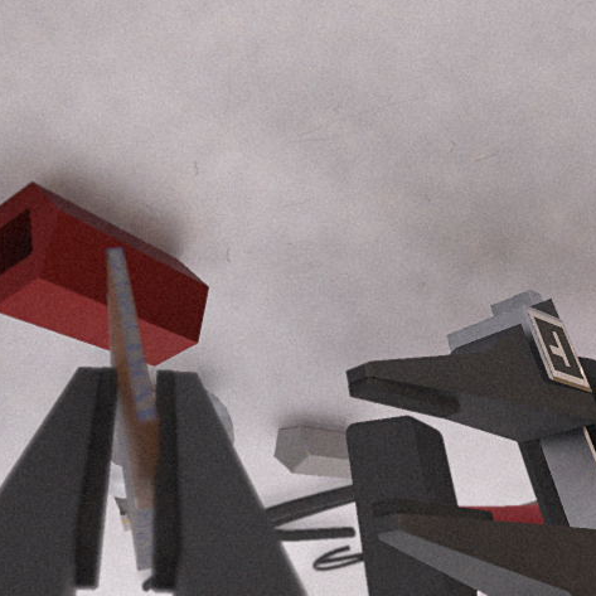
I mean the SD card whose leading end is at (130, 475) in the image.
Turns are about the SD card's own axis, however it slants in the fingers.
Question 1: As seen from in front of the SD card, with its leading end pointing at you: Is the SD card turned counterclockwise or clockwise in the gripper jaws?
Clockwise
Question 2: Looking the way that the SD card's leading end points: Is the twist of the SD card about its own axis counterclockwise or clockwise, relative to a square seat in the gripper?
Counterclockwise
